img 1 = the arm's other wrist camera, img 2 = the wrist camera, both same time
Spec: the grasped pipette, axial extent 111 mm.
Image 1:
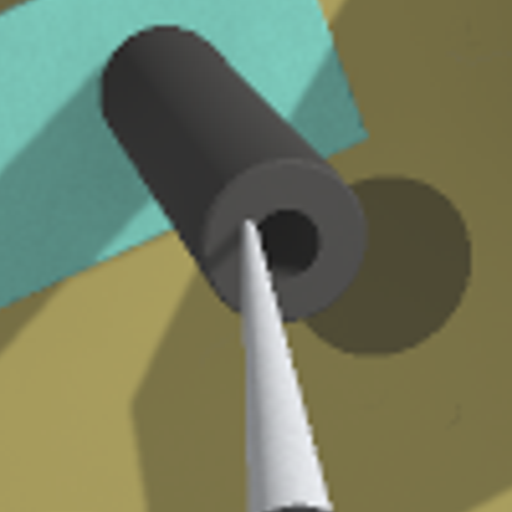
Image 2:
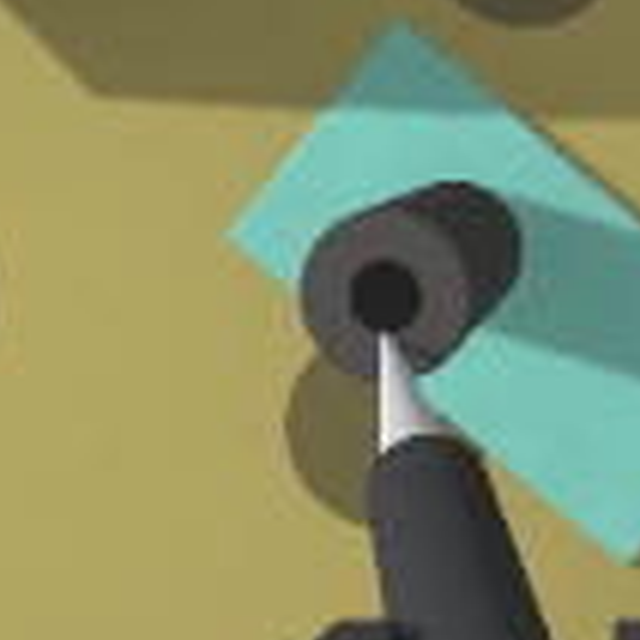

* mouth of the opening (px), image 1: (285, 244)
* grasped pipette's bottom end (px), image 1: (248, 227)
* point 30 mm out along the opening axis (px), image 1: (381, 364)
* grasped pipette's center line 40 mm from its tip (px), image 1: (282, 463)
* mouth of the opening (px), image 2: (385, 296)
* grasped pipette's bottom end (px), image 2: (386, 341)
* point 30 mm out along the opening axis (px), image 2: (331, 333)
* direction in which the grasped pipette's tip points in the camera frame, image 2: [-0.18, -0.34, 0.92]
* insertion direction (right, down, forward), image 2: [0.00, -0.26, 0.97]
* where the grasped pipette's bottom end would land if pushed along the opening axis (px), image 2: (386, 341)
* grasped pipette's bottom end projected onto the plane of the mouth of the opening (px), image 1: (248, 226)
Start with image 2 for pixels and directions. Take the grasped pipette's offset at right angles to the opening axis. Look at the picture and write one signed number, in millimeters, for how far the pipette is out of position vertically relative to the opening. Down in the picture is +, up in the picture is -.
+3.7 mm
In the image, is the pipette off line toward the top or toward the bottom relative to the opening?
Toward the bottom
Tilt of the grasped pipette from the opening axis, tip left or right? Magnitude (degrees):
left, 10°
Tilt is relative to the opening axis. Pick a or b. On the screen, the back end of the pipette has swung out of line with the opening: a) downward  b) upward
a
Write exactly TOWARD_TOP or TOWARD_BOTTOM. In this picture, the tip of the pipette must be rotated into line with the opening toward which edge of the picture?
TOWARD_BOTTOM
